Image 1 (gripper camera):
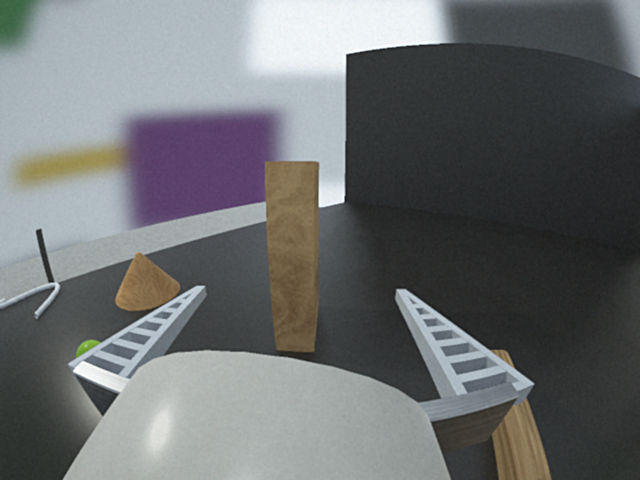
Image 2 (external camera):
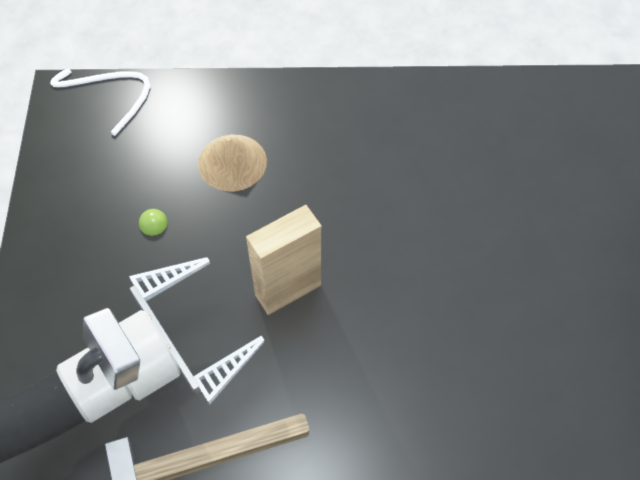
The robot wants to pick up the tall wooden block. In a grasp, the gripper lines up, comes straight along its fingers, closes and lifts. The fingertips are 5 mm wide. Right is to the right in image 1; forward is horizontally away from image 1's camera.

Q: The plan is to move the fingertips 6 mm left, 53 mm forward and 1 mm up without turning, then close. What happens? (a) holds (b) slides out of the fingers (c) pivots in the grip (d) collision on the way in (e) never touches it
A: a

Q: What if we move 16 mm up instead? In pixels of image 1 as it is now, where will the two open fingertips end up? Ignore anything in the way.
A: (200, 262) and (399, 264)

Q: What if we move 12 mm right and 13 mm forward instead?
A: (234, 280) and (409, 281)
